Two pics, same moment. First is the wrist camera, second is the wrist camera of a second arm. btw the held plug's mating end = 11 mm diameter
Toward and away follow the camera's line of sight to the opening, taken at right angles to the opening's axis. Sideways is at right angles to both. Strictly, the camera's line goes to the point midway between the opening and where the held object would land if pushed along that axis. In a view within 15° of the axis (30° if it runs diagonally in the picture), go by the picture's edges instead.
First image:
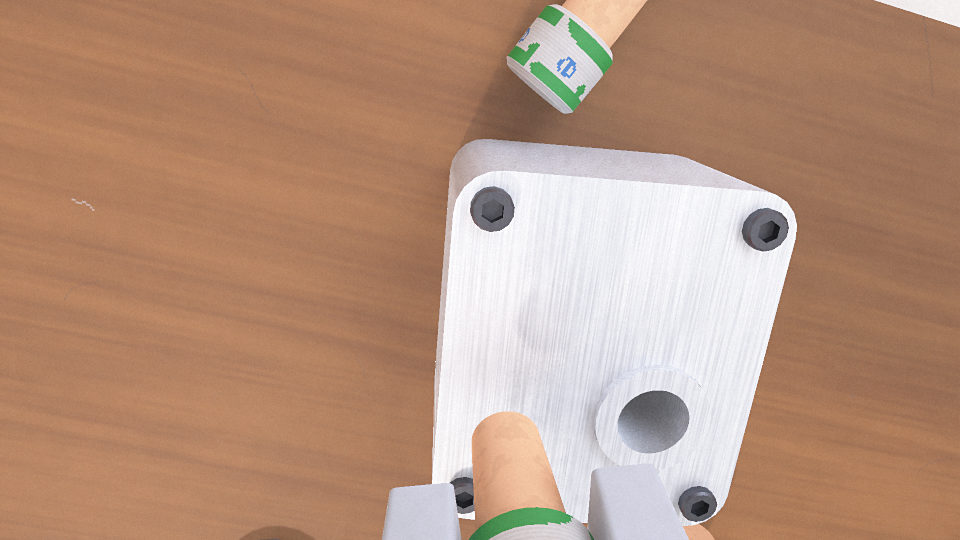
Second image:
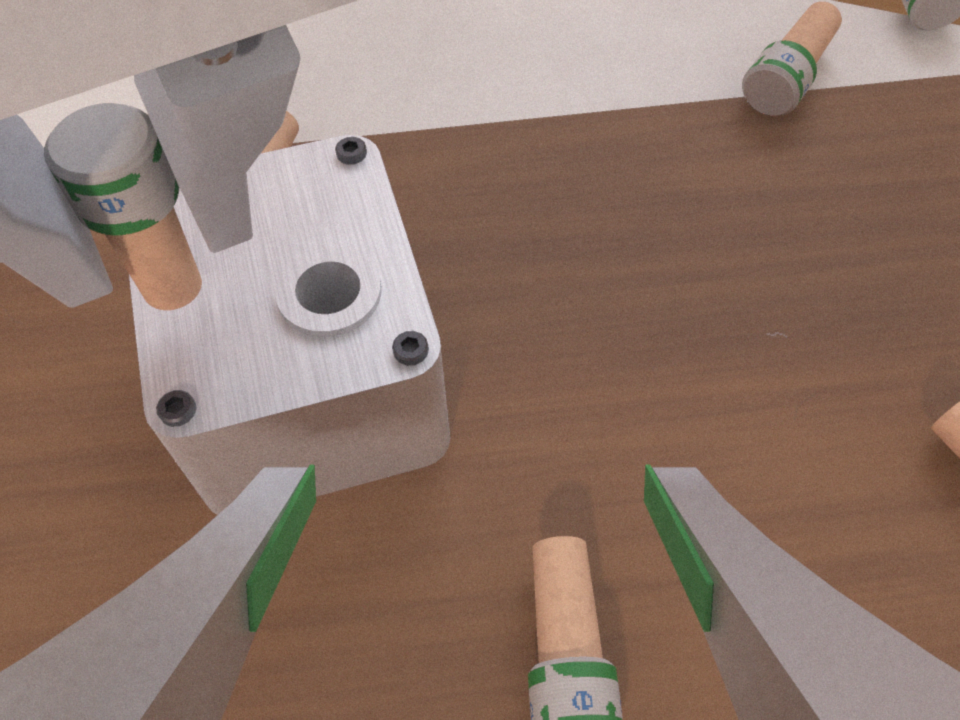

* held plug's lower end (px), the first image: (505, 441)
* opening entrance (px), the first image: (653, 422)
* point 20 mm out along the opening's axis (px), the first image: (702, 507)
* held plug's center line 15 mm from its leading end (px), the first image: (519, 513)
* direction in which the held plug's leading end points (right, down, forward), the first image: [-0.07, -0.33, 0.94]
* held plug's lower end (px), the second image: (172, 286)
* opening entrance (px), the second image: (327, 287)
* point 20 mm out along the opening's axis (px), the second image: (307, 214)
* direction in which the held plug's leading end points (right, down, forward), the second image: [0.00, 0.52, 0.85]
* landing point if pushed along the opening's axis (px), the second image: (187, 315)
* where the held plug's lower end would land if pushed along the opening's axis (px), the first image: (500, 408)

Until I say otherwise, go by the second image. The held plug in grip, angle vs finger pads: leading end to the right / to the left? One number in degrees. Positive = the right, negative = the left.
-1

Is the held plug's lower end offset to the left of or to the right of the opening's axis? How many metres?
left, 0.0248 m

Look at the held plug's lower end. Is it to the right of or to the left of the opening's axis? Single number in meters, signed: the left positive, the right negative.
0.0248

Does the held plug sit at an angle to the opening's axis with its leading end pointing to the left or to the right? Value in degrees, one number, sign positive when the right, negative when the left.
-1
